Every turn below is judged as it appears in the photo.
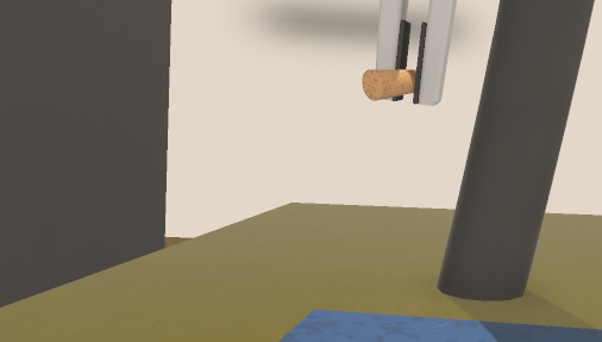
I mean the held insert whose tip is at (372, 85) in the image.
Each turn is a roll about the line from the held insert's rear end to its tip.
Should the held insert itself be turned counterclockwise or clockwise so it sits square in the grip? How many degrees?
Clockwise, 20°
